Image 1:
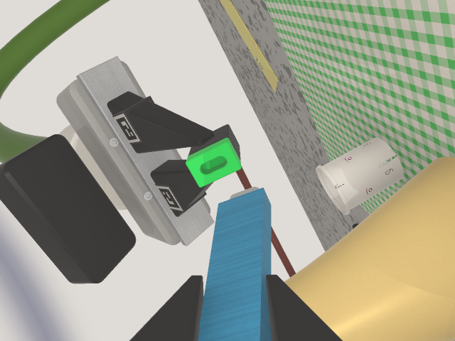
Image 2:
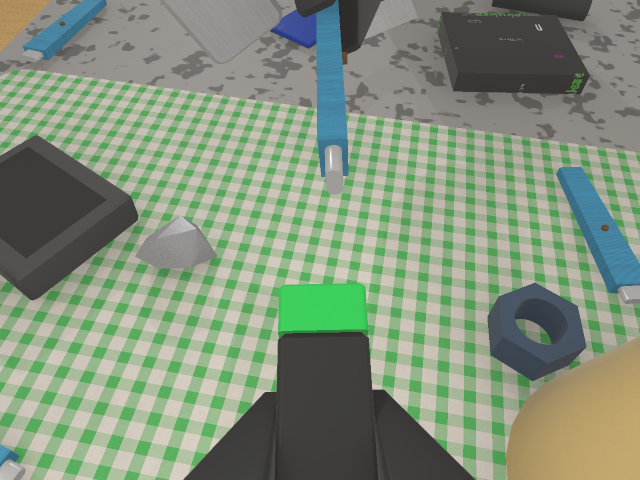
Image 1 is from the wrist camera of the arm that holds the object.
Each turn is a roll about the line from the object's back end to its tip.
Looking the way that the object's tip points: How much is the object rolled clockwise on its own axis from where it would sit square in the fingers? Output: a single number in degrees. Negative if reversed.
-23
